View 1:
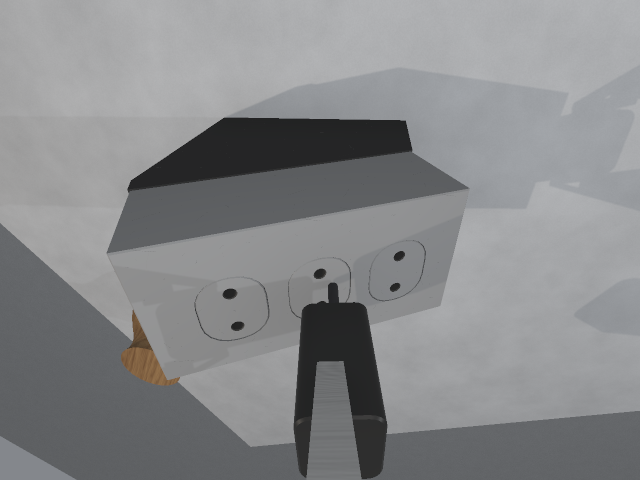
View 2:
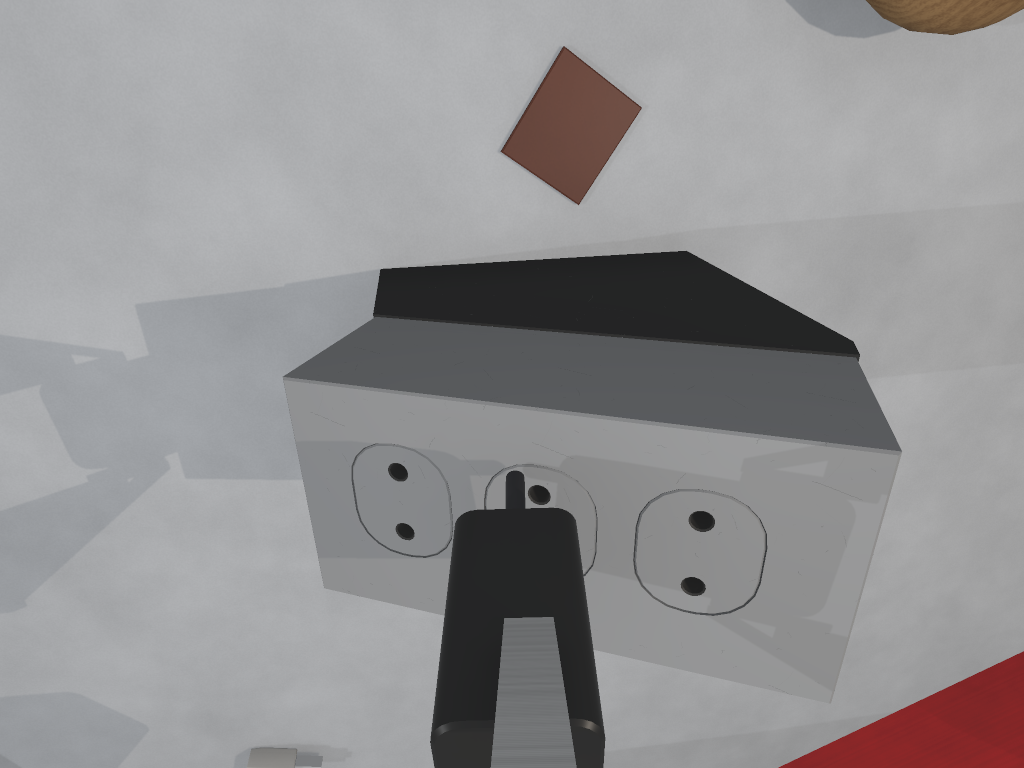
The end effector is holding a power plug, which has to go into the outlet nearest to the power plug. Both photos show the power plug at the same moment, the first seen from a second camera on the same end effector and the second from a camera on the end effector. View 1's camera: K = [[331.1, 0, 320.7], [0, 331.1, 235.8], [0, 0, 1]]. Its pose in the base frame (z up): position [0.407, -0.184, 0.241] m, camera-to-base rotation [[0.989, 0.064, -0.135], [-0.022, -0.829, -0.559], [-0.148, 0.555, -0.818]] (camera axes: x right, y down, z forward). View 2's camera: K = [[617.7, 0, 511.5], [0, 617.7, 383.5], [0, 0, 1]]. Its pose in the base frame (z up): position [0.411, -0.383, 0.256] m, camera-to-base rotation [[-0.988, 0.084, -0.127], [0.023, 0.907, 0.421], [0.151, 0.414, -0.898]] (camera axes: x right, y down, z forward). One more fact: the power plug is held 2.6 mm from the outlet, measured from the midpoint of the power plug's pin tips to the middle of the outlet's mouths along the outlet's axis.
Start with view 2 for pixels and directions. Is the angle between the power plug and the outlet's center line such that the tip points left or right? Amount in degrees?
18° left
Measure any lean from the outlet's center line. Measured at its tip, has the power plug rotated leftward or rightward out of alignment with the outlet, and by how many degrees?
Leftward, 18°
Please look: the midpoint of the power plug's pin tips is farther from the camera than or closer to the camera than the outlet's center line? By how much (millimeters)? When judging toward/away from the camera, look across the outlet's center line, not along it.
4 mm closer
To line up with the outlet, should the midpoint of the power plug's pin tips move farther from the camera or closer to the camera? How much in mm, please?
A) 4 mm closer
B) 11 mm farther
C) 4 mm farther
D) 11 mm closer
C
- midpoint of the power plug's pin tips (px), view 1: (333, 302)
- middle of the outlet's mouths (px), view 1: (320, 290)
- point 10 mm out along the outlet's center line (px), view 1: (327, 306)
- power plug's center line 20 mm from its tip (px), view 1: (334, 335)
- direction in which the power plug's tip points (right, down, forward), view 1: [0.00, -0.49, 0.87]
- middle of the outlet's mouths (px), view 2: (539, 527)
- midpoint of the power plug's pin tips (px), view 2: (516, 507)
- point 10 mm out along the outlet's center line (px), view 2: (528, 553)
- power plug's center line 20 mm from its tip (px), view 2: (517, 570)
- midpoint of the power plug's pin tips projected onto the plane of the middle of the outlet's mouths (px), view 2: (519, 501)
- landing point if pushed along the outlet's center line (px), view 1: (331, 298)
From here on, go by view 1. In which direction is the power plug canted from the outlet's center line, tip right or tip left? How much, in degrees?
15° right
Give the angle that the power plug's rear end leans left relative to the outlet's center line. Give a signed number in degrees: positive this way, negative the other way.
+15
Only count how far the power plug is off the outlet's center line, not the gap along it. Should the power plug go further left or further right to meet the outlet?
left
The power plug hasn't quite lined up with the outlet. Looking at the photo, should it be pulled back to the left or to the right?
It should be pulled back to the left.
